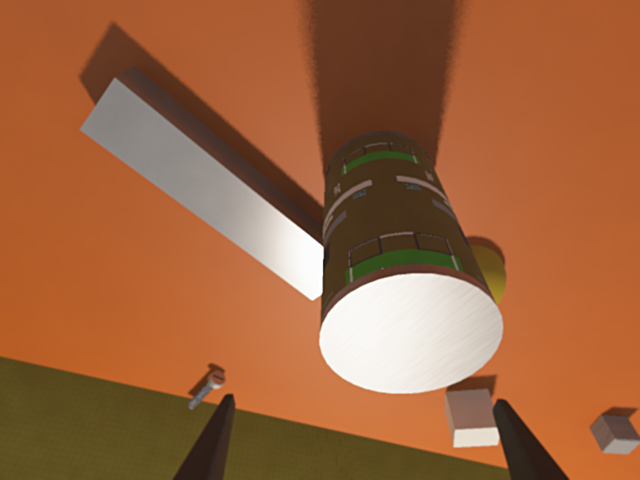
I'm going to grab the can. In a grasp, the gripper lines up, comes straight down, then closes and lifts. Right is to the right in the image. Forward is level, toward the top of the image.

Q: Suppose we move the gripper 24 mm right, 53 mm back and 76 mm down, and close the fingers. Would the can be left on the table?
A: Yes.

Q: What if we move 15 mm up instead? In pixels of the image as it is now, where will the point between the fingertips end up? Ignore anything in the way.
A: (367, 460)

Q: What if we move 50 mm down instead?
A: (355, 278)

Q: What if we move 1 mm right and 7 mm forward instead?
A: (368, 385)
